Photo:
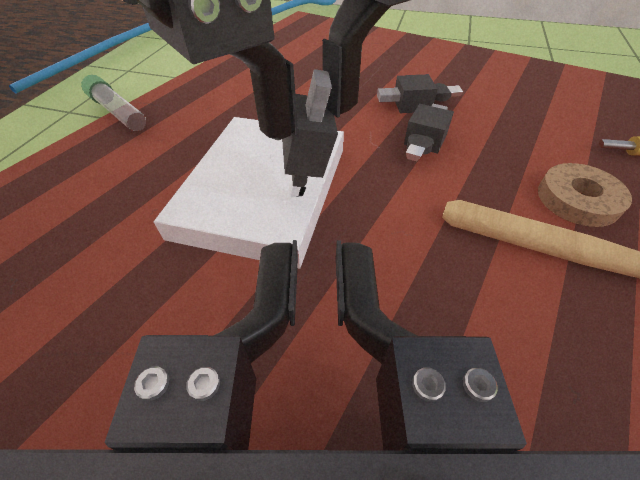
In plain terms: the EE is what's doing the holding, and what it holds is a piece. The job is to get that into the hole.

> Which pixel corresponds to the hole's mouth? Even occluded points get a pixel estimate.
[299, 190]
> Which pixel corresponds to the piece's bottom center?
[293, 191]
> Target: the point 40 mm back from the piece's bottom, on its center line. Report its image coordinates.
[319, 91]
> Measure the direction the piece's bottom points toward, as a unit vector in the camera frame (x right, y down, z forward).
[-0.23, 0.56, 0.79]
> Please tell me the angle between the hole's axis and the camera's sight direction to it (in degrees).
48°
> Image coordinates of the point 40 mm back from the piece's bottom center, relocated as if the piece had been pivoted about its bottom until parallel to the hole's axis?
[282, 81]
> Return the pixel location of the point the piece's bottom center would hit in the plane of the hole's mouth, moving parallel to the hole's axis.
[294, 197]
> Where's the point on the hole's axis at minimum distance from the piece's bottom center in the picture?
[299, 184]
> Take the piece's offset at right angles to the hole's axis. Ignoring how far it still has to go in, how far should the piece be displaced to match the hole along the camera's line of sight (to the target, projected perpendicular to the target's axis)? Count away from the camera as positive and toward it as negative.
+3.4 mm
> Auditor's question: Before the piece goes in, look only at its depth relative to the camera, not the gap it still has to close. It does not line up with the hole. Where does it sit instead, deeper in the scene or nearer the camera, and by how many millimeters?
Nearer the camera, 3.4 mm
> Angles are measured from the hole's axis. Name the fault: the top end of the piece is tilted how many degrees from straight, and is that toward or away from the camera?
6 degrees toward the camera
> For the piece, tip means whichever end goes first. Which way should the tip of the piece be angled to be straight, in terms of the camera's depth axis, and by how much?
Toward the camera, 6°
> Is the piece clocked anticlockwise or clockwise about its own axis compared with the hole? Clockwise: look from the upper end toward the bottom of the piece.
anticlockwise
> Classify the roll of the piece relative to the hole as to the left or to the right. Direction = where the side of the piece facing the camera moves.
right
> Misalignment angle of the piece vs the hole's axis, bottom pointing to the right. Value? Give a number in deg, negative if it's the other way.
-14
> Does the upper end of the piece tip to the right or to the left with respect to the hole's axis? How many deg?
right, 14°
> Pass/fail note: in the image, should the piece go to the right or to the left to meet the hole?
To the right
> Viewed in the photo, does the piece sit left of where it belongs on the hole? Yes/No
Yes
